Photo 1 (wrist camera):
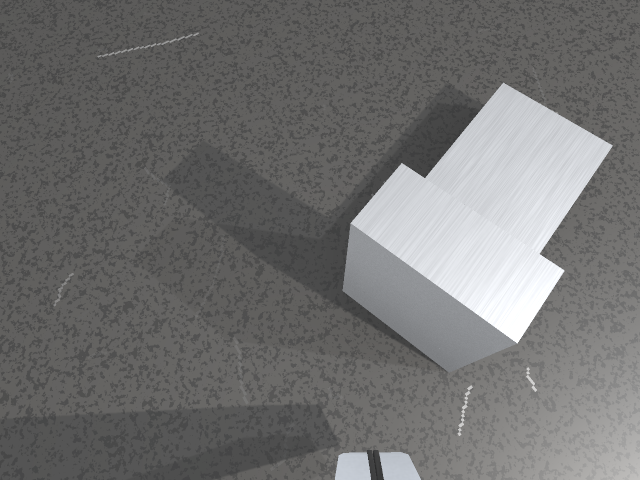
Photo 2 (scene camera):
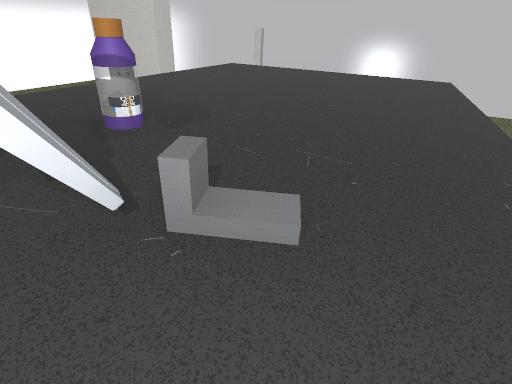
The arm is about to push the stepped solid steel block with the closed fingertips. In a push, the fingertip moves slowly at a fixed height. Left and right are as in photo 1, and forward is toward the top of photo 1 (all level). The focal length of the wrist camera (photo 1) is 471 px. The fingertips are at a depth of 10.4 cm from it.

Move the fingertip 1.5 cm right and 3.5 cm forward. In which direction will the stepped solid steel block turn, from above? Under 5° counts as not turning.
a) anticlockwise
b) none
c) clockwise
b

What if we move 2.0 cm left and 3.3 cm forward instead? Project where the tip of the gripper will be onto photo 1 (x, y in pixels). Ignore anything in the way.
(285, 318)

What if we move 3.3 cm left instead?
(222, 465)
